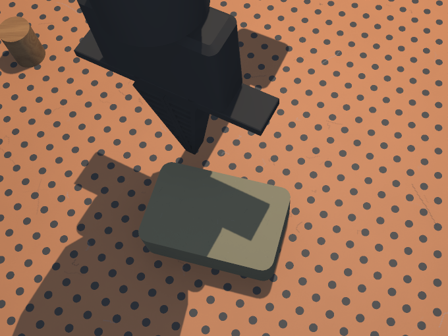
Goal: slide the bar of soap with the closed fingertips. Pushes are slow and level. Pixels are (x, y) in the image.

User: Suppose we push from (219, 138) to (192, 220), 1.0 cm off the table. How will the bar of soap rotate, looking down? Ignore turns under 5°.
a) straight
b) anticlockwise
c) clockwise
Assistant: b
